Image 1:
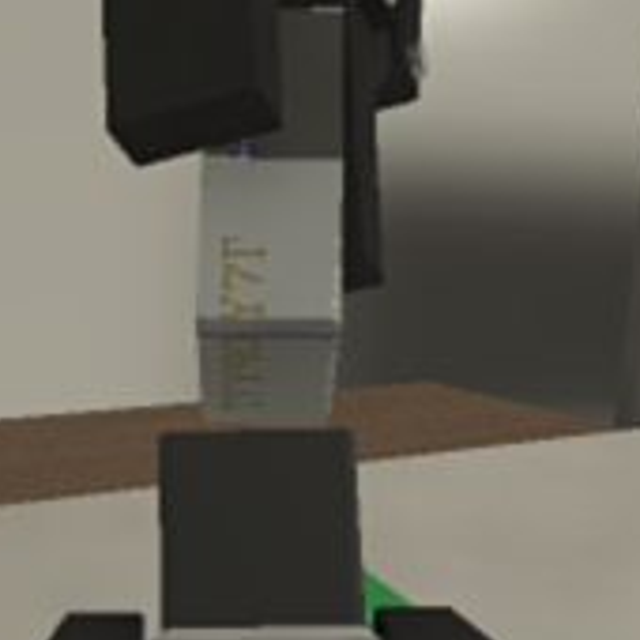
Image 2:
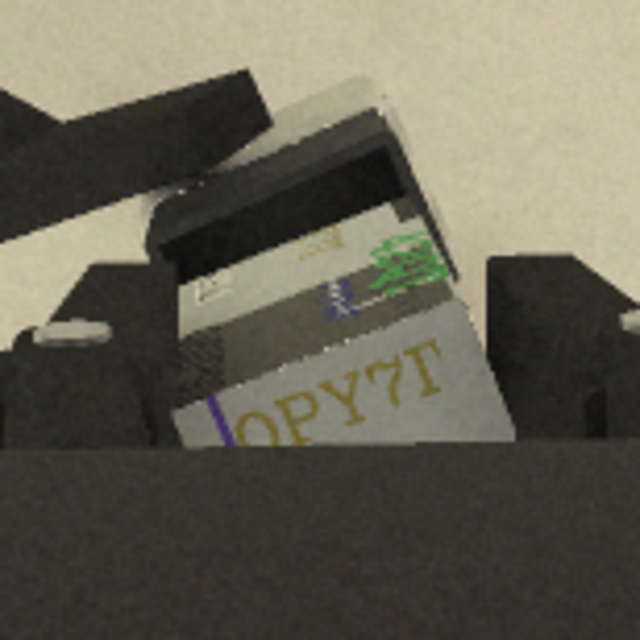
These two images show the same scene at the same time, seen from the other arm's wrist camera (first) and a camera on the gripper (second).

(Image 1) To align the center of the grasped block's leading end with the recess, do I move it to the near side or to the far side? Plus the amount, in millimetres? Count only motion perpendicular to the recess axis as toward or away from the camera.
0.4 mm to the near side
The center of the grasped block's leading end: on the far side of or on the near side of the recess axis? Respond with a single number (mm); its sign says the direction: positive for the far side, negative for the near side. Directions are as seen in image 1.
0.4
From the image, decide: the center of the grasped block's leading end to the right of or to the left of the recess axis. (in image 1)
Right
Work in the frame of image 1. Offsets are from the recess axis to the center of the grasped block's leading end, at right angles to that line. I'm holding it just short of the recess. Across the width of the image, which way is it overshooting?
To the right.
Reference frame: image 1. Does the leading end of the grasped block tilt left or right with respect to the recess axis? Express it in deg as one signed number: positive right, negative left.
-3
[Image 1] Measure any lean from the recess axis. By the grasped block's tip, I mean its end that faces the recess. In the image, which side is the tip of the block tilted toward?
Left
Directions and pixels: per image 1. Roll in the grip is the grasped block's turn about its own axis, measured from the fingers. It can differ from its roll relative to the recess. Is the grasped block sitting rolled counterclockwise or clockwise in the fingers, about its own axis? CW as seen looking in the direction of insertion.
Counterclockwise
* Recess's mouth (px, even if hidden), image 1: (250, 488)
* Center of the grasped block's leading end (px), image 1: (266, 374)
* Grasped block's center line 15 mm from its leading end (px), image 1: (269, 238)
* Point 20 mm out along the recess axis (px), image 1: (244, 298)
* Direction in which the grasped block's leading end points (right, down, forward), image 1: [-0.05, 0.94, -0.33]
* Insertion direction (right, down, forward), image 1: [0.01, 0.94, -0.33]
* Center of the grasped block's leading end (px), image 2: (318, 305)
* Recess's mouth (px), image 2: (301, 262)
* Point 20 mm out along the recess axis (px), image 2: (309, 308)
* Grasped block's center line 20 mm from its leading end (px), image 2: (334, 375)
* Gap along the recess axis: 11.9 mm
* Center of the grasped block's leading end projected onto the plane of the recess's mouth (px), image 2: (313, 278)
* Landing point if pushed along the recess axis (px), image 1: (271, 489)
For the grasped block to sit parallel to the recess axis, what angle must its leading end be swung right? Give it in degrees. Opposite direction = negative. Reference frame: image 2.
1
